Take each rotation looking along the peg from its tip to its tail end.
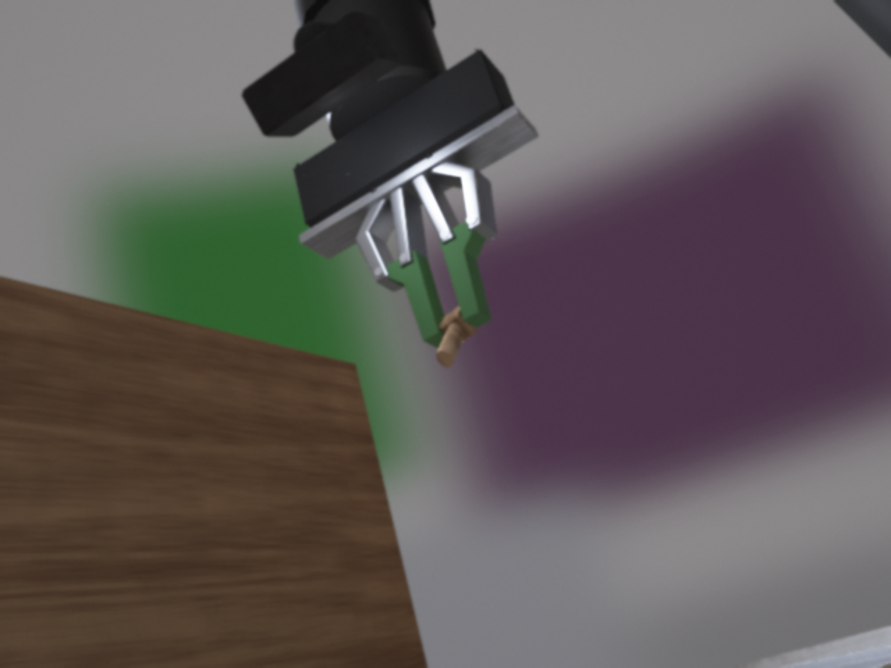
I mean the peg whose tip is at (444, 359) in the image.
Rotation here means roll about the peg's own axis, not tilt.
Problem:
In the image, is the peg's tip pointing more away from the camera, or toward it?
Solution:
toward

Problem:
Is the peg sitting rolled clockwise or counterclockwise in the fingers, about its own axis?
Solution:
counterclockwise
